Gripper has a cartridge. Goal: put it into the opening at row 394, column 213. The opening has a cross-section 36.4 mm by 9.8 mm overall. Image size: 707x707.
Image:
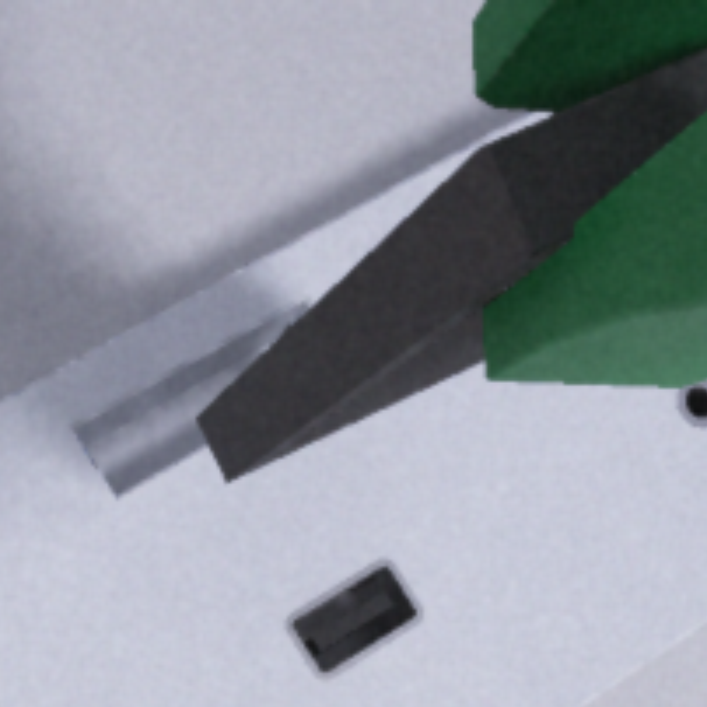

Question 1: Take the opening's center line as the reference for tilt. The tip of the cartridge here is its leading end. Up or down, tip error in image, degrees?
Up 6°
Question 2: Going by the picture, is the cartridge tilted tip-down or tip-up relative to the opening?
tip-up
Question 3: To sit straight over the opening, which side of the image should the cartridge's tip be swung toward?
Right
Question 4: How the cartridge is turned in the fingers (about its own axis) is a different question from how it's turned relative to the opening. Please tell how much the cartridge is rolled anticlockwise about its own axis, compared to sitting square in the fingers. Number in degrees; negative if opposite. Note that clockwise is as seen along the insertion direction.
25
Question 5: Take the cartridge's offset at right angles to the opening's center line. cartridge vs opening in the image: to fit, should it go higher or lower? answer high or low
high
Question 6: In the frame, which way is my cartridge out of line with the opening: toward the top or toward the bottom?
bottom
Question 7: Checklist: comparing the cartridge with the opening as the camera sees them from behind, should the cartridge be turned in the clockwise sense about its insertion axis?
No
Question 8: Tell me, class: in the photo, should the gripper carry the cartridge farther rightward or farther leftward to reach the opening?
It should carry it farther leftward.
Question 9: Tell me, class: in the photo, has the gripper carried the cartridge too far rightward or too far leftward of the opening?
It has carried it too far rightward.
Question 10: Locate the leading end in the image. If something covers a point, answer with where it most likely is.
[341, 390]
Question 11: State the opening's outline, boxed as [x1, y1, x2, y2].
[74, 298, 346, 494]
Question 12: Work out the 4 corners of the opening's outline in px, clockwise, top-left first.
[74, 427], [306, 298], [346, 362], [116, 494]
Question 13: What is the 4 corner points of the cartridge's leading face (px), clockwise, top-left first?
[194, 418], [452, 299], [481, 363], [225, 485]
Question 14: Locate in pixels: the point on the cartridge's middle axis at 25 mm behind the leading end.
[450, 307]
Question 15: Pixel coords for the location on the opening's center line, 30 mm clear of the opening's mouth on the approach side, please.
[290, 275]
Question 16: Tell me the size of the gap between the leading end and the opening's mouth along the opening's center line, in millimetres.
23.2
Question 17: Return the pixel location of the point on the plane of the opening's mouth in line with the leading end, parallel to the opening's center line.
[275, 467]
